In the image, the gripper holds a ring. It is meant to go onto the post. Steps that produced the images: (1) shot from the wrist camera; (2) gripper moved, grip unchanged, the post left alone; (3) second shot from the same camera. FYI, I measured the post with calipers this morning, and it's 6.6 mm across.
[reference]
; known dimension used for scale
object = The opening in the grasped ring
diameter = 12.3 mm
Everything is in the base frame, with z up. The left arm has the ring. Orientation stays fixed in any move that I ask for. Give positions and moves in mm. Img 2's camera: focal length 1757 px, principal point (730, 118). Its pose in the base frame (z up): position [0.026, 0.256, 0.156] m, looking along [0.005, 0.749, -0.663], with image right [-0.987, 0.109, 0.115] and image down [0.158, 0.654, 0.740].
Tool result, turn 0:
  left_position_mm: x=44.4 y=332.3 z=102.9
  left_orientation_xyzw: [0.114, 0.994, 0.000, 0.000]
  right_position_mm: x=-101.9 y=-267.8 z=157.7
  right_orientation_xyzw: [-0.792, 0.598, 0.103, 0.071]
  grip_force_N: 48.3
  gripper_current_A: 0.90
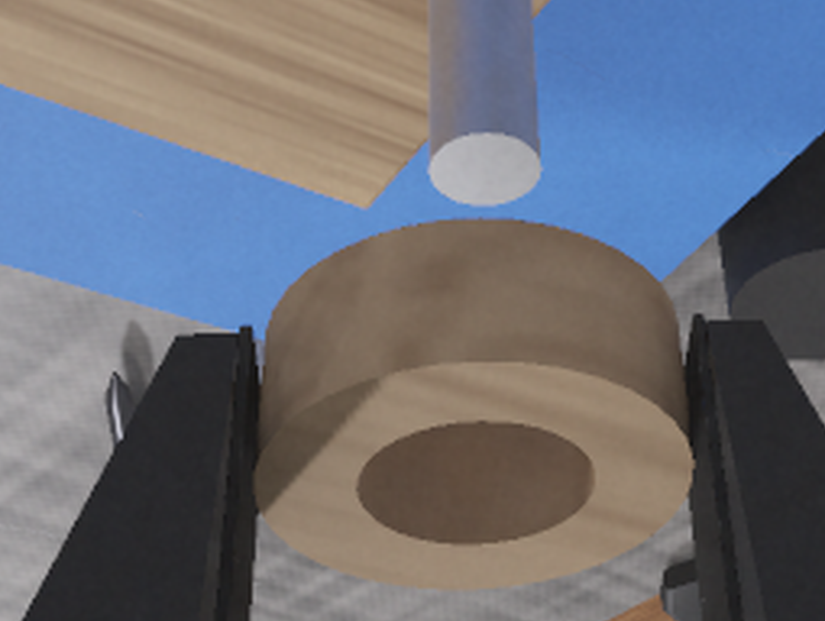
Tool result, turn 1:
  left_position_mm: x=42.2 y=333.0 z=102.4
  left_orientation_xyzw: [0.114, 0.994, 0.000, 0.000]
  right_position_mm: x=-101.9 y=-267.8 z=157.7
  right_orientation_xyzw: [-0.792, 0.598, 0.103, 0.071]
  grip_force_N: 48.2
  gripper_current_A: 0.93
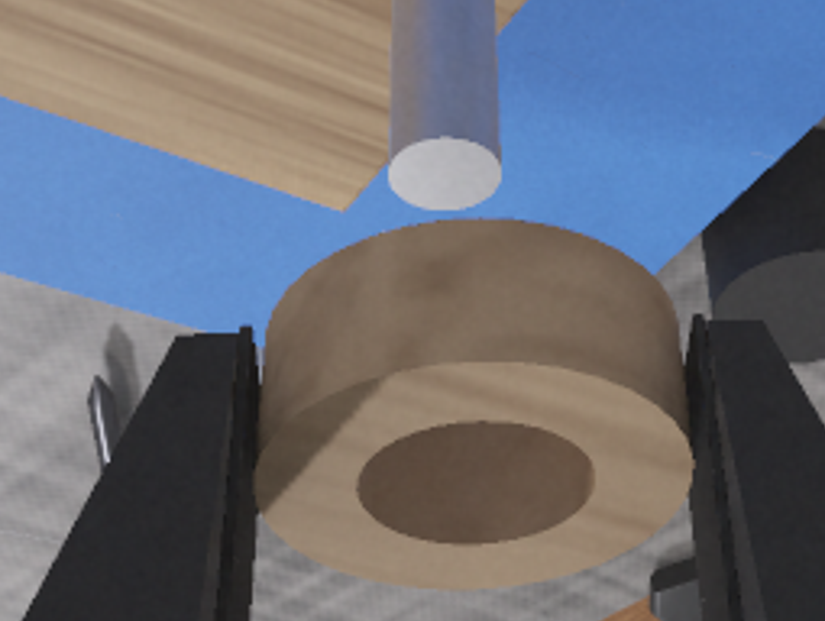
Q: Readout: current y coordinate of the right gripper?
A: -267.8 mm
